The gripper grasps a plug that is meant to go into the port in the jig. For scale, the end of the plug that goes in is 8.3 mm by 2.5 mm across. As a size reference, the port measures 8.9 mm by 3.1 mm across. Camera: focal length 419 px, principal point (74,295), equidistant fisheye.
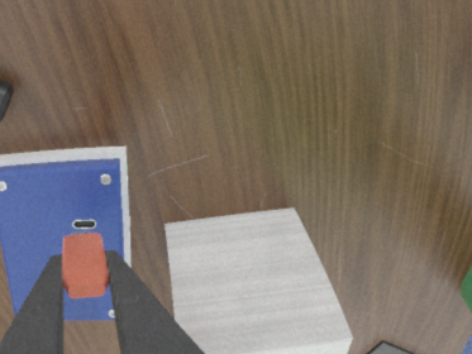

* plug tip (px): (81,233)
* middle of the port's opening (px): (84,224)
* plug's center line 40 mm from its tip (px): (86,283)
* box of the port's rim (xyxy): [73, 220, 95, 227]
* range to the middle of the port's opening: 17.1 cm
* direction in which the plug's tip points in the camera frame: [-0.02, -0.51, 0.86]
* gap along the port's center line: 9.9 mm
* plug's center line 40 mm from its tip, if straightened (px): (68,285)
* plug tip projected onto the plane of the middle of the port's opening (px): (84,223)
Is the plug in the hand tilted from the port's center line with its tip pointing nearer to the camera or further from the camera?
further
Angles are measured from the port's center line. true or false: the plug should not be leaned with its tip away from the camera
true
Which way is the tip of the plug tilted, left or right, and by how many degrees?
Left, 7.3 degrees
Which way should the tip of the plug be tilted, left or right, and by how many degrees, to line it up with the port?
Right, 7.3 degrees
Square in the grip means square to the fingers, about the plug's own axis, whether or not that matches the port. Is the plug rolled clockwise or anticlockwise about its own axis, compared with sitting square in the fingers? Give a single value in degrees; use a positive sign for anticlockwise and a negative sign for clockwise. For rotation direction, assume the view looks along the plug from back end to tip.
0.0
